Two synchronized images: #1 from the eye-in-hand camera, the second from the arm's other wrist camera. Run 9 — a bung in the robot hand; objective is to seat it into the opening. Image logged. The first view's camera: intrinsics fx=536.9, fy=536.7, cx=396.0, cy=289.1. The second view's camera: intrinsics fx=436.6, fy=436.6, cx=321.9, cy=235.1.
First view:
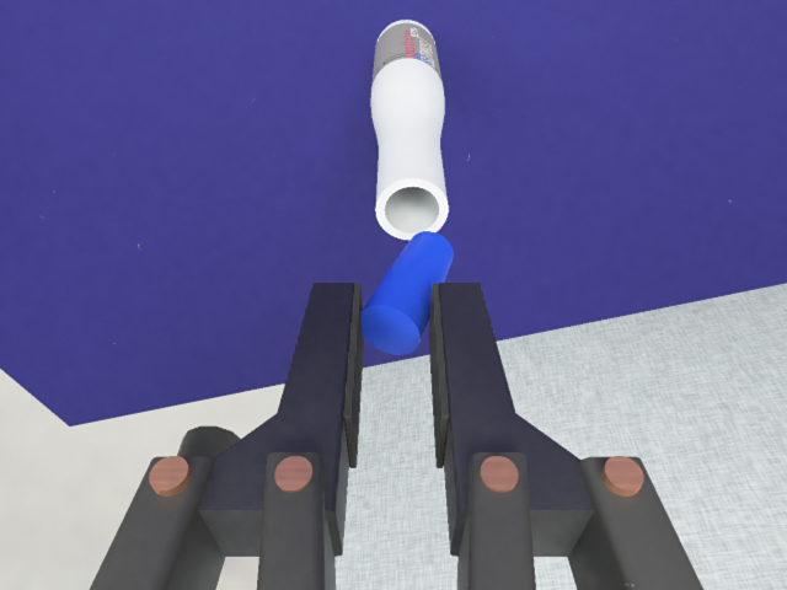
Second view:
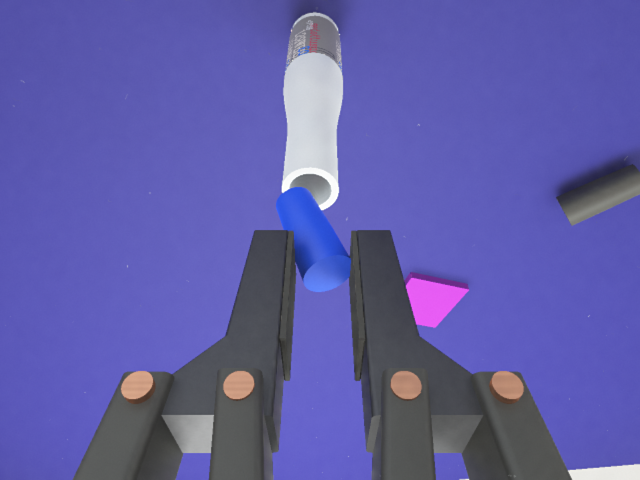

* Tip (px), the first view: (431, 250)
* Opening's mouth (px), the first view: (411, 210)
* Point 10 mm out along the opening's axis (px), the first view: (413, 237)
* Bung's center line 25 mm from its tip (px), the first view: (389, 329)
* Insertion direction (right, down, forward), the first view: [0.00, -0.66, 0.76]
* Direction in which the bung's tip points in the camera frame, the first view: [0.34, -0.61, 0.72]
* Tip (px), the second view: (294, 202)
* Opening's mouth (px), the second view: (310, 190)
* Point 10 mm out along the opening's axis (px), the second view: (309, 215)
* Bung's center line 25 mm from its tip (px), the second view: (328, 273)
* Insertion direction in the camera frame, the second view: [0.00, -0.71, 0.70]
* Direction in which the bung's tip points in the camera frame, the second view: [-0.34, -0.67, 0.65]
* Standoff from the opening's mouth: 9.4 mm
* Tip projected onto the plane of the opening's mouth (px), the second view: (295, 179)
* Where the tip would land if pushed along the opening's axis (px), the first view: (428, 225)
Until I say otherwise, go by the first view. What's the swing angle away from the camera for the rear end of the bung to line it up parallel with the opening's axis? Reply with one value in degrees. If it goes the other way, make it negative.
2
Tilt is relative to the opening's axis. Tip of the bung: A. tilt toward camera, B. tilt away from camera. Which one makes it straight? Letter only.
A
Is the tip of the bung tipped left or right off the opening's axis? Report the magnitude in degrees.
Right, 20 degrees
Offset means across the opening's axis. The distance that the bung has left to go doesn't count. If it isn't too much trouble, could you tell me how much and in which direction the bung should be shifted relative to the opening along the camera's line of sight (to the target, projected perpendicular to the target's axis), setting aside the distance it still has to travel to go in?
4.2 mm toward the camera
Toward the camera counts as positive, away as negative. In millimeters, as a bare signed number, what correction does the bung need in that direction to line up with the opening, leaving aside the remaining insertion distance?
4.2
